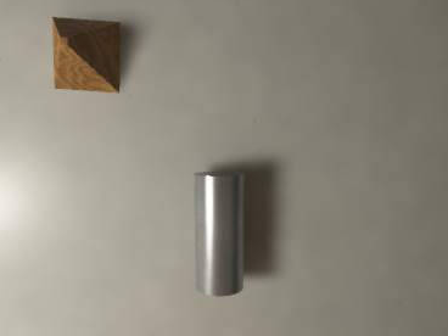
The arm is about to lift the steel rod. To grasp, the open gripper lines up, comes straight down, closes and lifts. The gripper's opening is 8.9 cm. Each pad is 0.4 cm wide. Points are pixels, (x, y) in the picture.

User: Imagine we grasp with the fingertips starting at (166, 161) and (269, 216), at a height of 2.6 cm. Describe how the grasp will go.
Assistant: It slips out of the fingers as they lift.
